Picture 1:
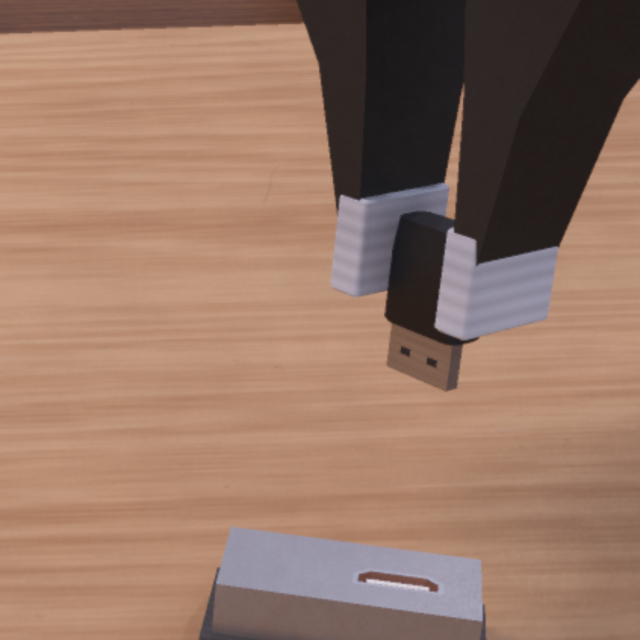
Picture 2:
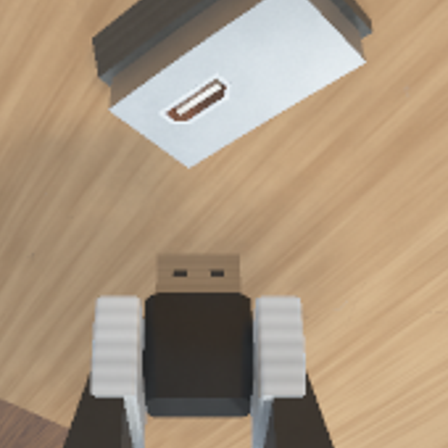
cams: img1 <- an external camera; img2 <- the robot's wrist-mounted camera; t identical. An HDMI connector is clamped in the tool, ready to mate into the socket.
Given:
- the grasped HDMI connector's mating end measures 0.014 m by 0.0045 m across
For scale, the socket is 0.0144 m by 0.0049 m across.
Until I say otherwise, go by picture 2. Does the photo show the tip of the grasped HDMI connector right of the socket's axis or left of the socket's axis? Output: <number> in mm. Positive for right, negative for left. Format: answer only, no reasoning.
+0.1
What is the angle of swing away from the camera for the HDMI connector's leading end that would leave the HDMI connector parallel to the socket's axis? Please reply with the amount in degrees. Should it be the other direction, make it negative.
0
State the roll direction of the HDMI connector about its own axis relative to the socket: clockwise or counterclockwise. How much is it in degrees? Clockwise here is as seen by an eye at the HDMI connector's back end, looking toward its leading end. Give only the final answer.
clockwise, 42°
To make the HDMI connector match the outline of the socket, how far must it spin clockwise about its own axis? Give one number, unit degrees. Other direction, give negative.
-42
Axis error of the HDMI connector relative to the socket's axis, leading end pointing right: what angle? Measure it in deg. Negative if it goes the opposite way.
0
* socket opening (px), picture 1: [398, 581]
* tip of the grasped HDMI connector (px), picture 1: [424, 377]
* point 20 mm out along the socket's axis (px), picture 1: [411, 483]
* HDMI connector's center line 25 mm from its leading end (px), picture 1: [442, 241]
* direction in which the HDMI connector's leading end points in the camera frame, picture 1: [-0.01, 0.92, 0.38]
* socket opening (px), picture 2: [198, 102]
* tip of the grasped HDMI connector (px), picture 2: [198, 261]
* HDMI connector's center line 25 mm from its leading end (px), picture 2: [198, 390]
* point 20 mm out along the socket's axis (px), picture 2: [198, 172]
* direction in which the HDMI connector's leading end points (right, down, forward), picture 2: [0.00, -0.88, 0.48]
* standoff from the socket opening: 40.8 mm
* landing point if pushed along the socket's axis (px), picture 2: [198, 102]
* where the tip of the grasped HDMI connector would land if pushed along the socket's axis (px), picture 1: [397, 581]
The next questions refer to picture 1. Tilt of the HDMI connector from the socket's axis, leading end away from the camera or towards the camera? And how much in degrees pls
0°
